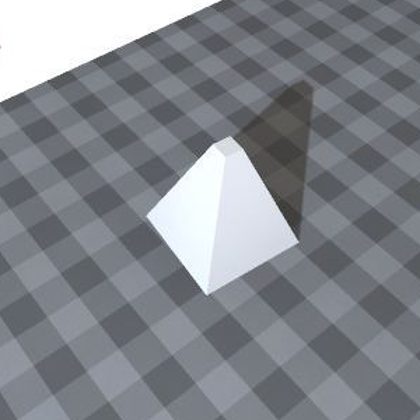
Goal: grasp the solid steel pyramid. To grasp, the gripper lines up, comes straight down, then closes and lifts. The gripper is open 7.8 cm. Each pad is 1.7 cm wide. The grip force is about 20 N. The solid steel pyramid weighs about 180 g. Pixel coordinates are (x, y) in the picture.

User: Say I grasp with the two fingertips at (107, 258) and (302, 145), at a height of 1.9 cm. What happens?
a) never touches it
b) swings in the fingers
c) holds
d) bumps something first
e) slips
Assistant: c
